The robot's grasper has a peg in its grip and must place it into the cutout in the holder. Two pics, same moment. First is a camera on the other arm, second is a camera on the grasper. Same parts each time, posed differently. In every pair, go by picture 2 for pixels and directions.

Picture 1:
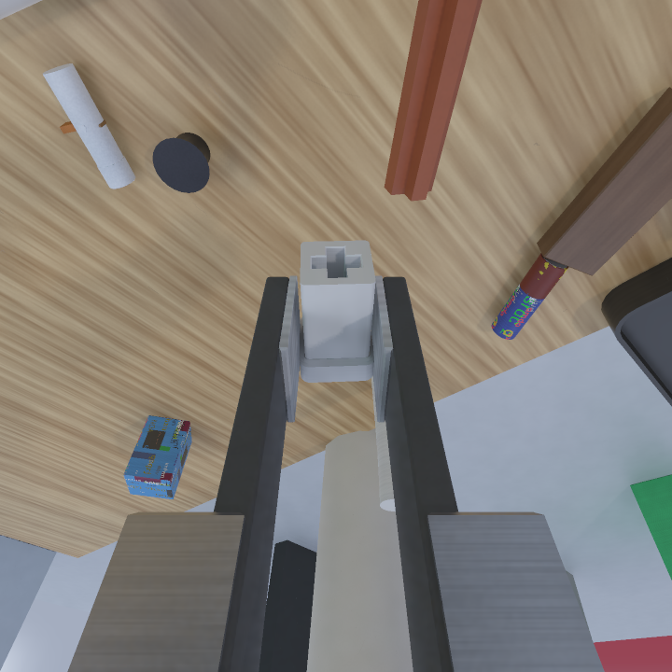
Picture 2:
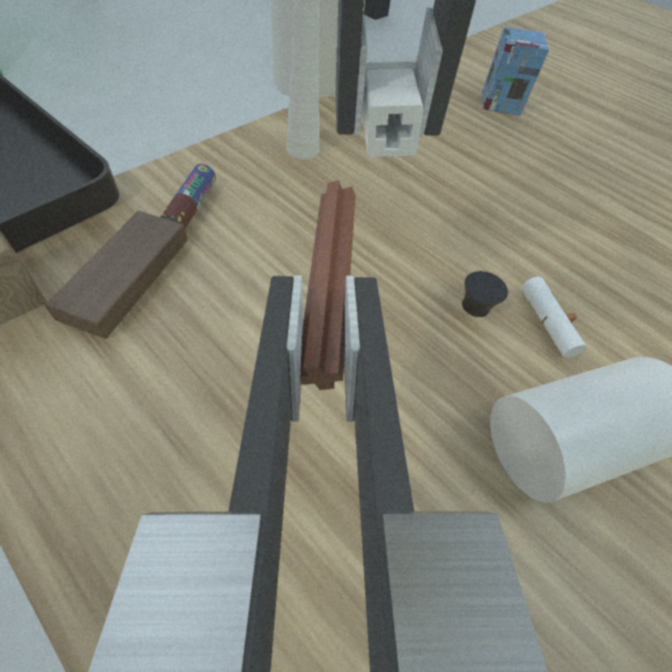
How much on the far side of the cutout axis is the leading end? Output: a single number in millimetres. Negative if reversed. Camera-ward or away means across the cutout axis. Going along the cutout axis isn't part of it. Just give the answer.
13.4
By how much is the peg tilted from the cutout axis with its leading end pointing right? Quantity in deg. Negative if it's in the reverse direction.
5
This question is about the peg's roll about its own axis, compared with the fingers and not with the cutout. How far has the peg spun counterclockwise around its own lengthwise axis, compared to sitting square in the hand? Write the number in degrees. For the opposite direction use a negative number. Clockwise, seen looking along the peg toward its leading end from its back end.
20

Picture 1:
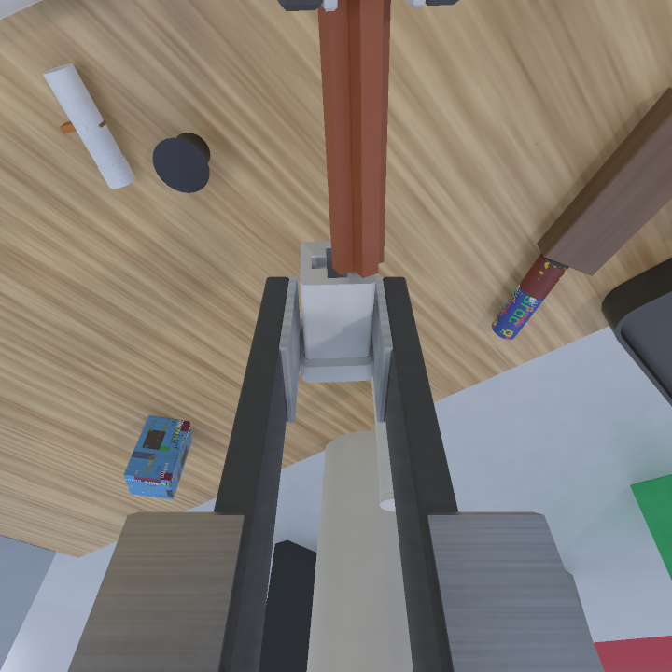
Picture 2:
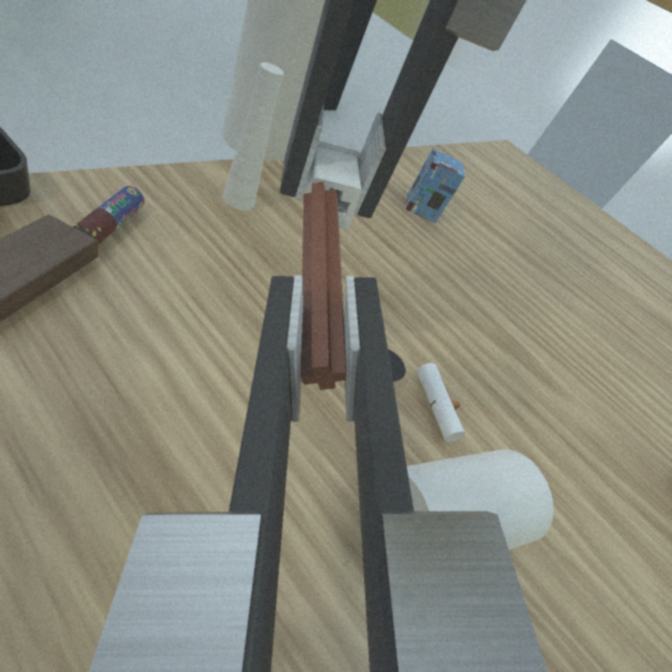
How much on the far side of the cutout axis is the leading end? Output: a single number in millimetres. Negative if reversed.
-3.7
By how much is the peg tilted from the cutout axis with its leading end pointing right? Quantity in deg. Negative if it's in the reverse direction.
-1
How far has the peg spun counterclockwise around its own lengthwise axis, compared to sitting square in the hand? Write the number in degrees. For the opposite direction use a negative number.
10

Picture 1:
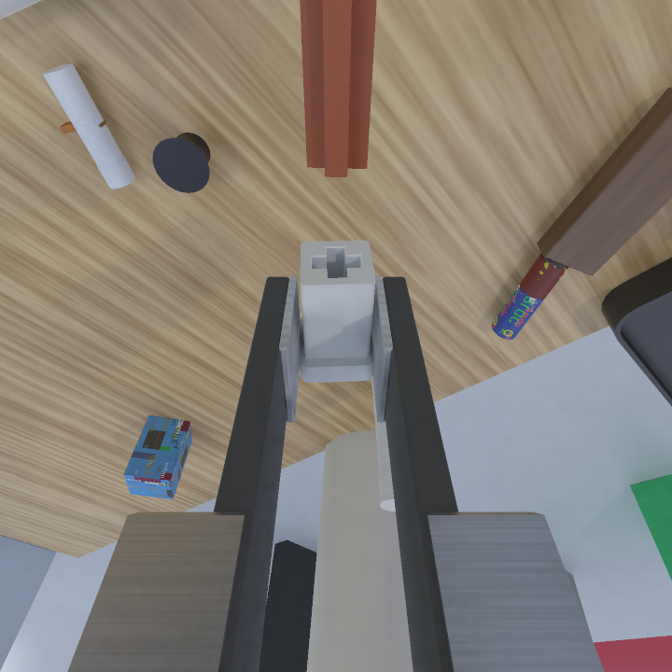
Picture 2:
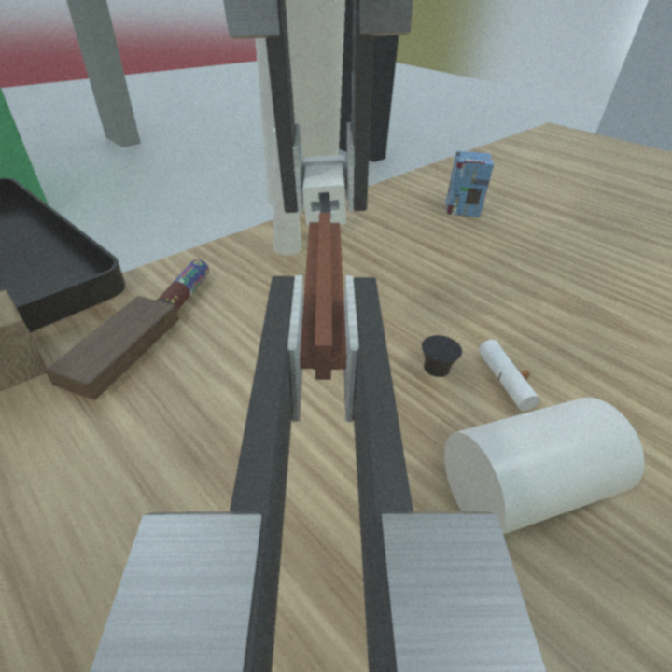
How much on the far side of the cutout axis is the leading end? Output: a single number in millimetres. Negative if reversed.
-2.4
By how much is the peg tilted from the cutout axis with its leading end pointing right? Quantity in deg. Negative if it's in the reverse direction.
0
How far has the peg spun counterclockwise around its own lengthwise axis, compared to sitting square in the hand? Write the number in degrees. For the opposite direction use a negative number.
0

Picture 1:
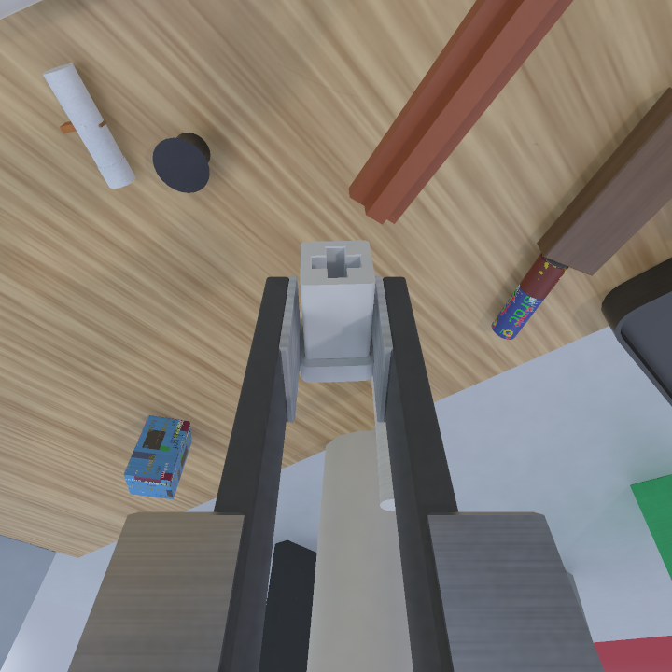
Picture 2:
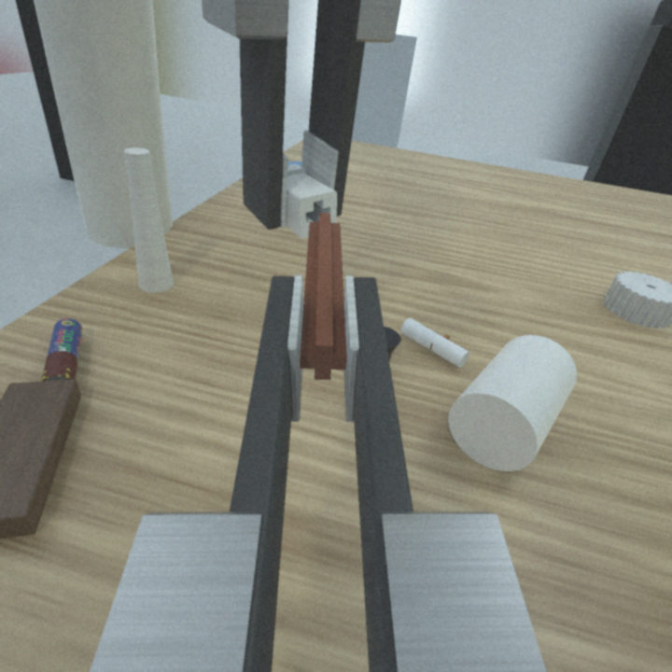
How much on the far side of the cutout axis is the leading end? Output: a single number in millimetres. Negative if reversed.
-6.6
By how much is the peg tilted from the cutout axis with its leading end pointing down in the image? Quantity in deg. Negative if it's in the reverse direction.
-21
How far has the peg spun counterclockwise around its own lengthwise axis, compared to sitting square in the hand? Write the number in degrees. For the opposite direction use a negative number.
-2

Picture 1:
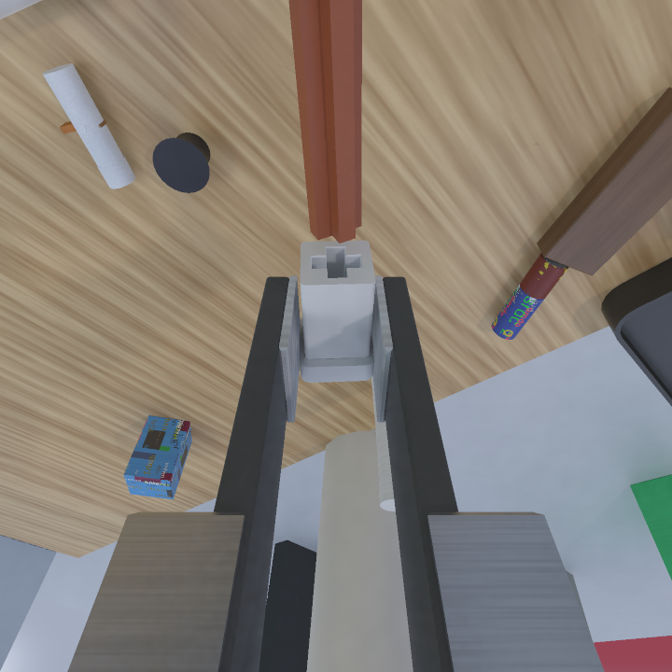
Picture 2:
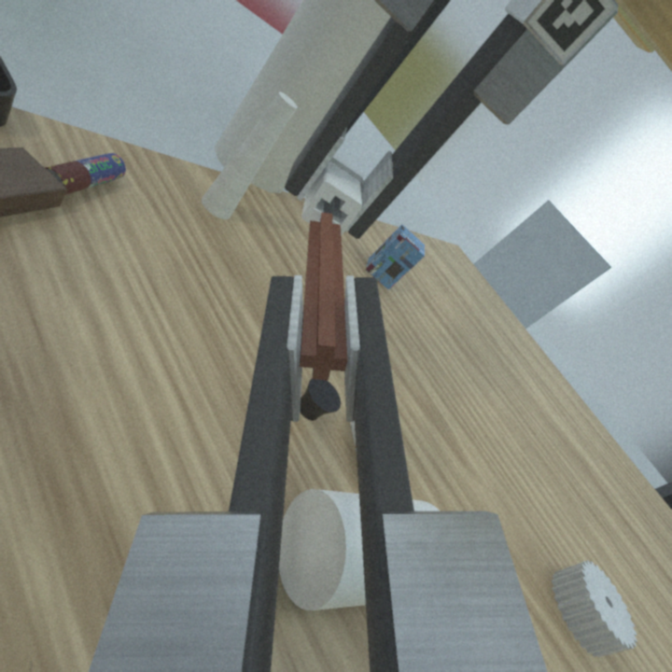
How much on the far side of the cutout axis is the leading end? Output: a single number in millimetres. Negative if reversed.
3.4
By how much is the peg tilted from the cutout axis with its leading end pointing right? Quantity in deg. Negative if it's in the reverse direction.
-2
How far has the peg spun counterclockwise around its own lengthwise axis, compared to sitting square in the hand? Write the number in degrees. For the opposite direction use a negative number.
-7

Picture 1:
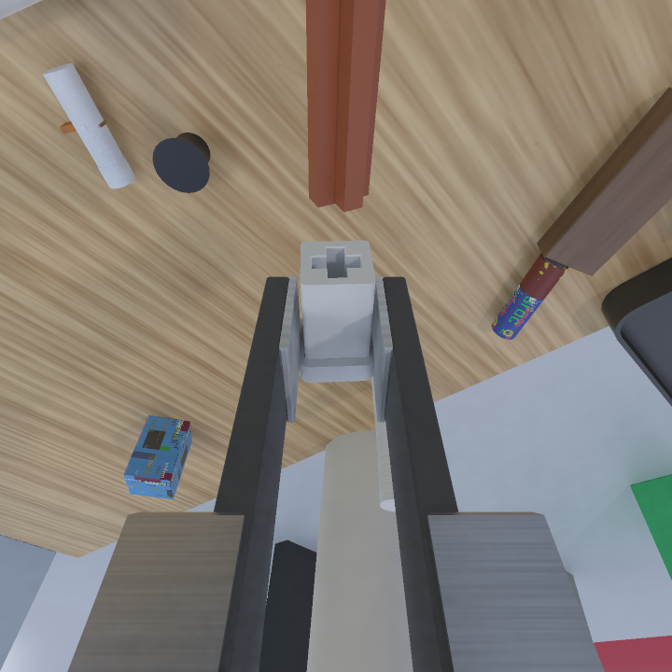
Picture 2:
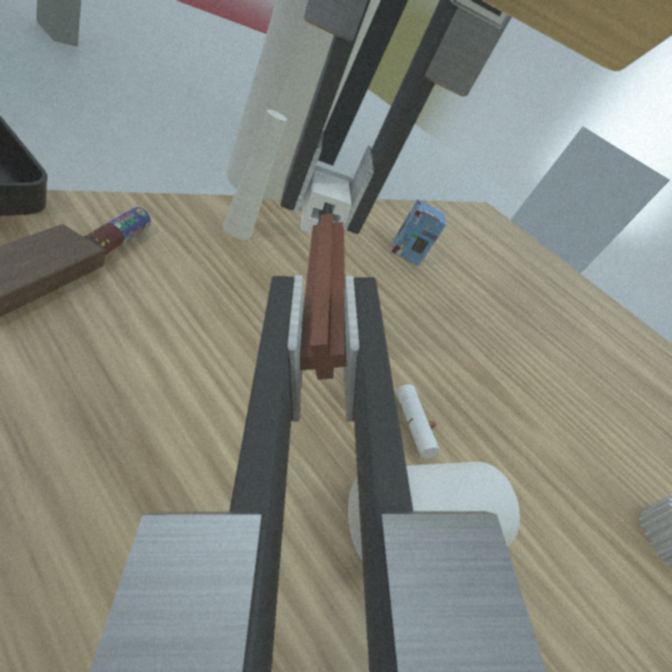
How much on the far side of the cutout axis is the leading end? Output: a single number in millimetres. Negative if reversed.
-3.8
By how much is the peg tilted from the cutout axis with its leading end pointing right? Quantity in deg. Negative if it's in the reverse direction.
1
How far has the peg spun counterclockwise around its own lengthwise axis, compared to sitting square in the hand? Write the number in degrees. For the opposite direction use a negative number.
8
